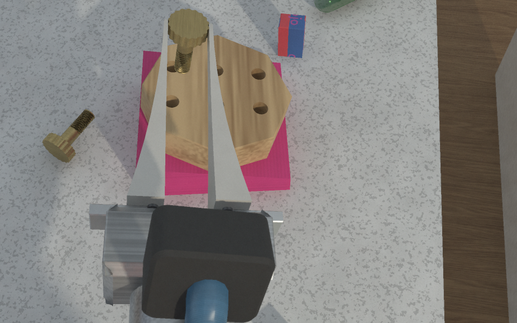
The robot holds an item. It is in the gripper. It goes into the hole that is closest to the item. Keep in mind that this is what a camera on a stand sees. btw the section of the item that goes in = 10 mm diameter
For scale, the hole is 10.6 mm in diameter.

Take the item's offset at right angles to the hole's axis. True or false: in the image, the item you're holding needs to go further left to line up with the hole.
True
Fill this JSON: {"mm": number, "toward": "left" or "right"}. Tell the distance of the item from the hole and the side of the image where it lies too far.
{"mm": 4.1, "toward": "right"}
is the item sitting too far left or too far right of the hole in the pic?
too far right
